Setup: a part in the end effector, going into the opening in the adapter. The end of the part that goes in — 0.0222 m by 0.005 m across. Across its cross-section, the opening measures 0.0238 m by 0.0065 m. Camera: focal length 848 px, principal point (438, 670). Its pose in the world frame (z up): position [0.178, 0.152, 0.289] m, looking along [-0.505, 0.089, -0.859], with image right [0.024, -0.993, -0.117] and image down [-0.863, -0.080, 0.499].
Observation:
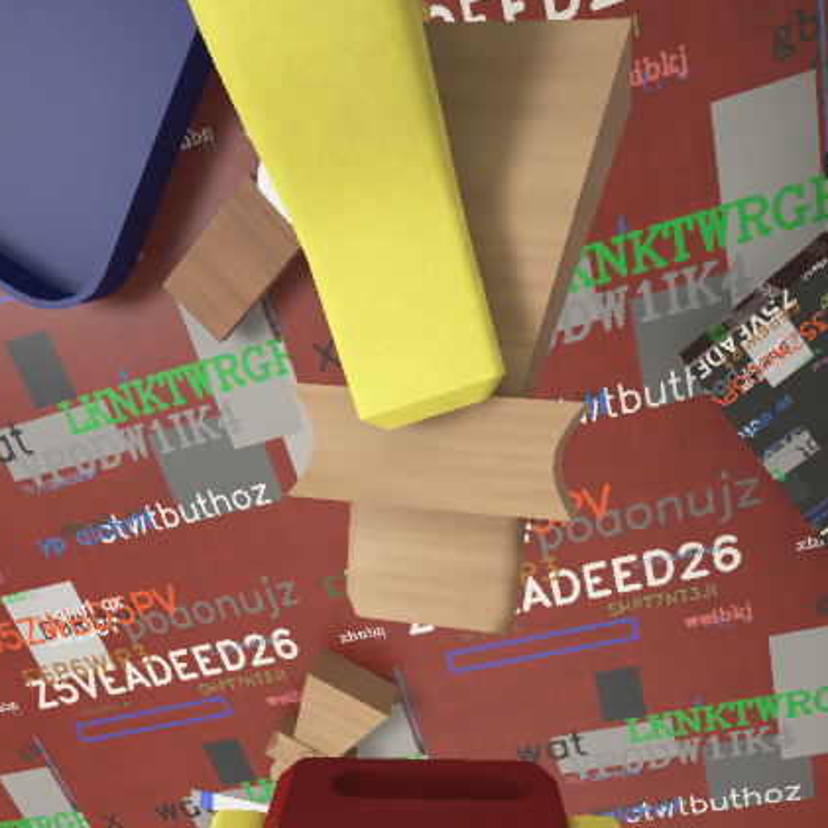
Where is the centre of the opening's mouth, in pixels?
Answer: (432, 784)
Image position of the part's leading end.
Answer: (429, 621)
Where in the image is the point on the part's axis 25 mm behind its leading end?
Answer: (443, 418)
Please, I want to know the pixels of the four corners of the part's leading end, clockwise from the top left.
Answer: (353, 616), (363, 609), (505, 626), (500, 633)
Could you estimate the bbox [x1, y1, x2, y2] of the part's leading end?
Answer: [353, 609, 505, 633]
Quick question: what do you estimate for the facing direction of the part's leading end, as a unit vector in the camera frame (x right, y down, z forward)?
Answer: [-0.07, 0.96, 0.27]
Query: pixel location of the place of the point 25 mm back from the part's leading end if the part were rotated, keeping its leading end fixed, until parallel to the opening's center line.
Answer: (434, 419)
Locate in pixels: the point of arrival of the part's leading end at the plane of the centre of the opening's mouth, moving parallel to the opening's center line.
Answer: (427, 722)
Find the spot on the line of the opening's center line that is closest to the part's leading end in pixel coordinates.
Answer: (435, 670)
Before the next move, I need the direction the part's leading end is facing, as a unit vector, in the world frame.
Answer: [-0.97, 0.02, 0.25]
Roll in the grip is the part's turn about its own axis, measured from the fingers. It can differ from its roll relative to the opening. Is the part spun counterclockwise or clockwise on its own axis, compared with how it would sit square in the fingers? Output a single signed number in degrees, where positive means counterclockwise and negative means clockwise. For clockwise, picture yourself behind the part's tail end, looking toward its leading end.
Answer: -9
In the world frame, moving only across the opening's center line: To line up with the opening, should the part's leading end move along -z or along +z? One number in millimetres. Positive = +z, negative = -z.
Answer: 16.2
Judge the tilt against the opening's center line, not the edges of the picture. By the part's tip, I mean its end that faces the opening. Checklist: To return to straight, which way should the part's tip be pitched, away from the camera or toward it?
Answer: The tip should be pitched 6° away from the camera.
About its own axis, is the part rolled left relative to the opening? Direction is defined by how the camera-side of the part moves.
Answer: yes
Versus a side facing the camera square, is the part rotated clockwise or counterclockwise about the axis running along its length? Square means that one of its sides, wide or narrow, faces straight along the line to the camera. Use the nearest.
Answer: clockwise
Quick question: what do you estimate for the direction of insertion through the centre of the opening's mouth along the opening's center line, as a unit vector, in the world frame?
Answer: [-0.99, -0.01, 0.14]
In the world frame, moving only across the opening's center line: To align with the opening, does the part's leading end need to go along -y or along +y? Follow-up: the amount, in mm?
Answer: 2.7 mm -y
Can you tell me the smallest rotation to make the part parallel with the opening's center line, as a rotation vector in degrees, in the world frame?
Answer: [0, -7, 2]
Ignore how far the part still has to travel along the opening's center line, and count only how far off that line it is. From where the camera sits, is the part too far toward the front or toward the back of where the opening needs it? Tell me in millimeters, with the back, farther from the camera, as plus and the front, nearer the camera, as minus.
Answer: +16.6 mm
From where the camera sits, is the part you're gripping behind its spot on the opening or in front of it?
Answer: Behind
